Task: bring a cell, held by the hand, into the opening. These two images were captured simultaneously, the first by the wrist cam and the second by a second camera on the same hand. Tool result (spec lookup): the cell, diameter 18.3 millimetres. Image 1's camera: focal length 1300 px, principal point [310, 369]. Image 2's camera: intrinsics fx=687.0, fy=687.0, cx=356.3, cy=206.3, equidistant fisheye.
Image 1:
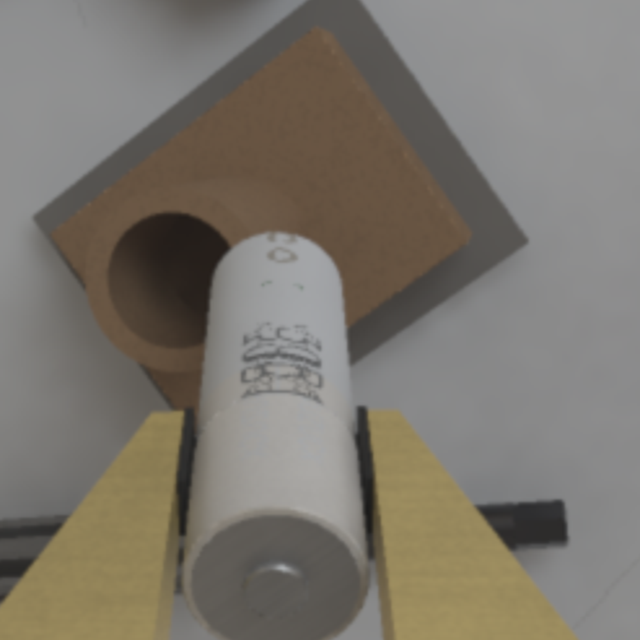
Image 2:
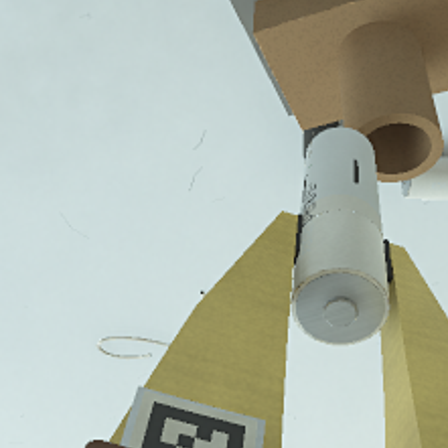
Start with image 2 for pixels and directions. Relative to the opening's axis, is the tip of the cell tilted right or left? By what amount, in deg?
1 degree right

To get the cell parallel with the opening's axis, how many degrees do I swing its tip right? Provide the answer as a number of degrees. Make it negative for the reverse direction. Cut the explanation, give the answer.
-1

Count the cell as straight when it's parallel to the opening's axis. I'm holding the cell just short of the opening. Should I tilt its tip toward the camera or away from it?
Toward the camera.

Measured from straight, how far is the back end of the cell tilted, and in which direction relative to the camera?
21°, toward the camera

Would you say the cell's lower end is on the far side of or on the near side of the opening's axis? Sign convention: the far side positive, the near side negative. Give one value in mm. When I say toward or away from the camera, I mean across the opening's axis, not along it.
-8

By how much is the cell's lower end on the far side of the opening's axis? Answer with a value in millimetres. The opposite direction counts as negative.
-8
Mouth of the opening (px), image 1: [173, 281]
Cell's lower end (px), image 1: [276, 291]
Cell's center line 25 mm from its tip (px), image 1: [276, 380]
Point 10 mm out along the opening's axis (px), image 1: [154, 289]
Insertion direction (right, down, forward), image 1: [0.16, -0.19, 0.97]
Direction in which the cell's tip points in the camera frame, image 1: [-0.02, -0.49, 0.87]
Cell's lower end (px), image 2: [340, 158]
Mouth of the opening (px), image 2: [395, 149]
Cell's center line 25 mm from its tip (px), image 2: [340, 203]
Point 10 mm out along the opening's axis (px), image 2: [400, 175]
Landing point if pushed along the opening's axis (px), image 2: [338, 137]
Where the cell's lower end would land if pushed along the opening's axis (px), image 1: [286, 284]

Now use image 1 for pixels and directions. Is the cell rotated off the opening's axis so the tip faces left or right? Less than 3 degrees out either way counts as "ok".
Left
